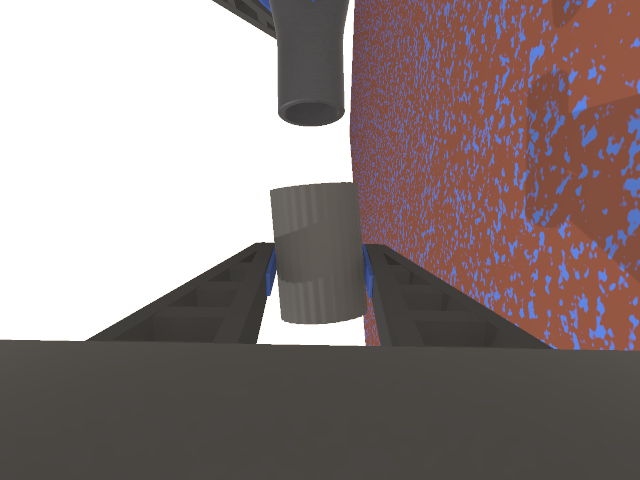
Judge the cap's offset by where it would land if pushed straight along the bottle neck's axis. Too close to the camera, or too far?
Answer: Too far.
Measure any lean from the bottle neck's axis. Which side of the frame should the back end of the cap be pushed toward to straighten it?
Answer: Left
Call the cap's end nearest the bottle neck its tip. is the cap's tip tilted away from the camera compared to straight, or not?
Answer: no
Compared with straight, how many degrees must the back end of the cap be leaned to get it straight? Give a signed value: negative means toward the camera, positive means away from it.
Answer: -10°
